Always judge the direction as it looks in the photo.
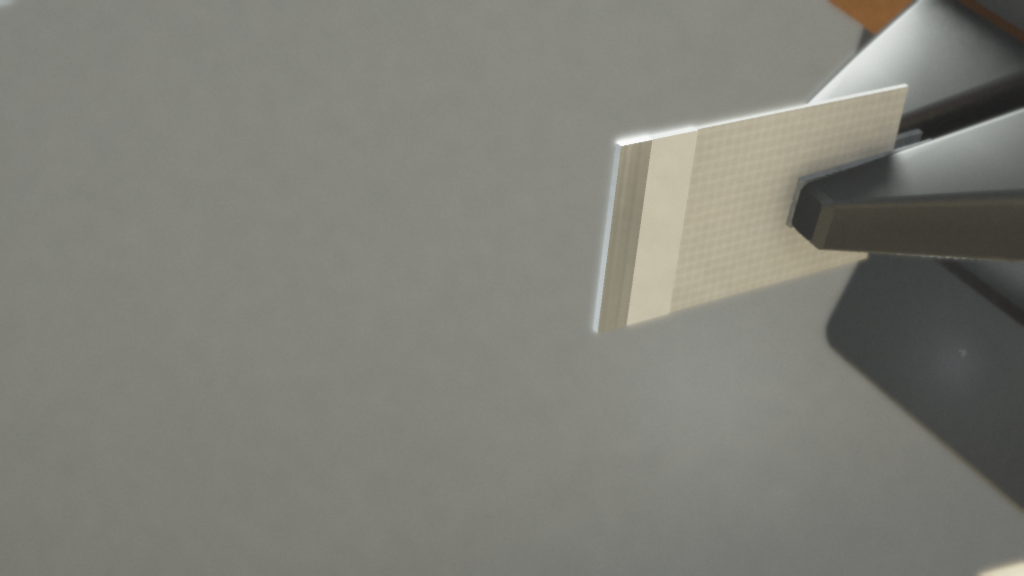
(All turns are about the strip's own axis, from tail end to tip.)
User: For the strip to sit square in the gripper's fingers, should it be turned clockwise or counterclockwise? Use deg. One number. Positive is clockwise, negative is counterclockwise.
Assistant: +7
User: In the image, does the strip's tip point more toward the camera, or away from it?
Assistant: toward
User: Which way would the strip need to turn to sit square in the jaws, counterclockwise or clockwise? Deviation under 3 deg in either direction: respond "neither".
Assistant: clockwise
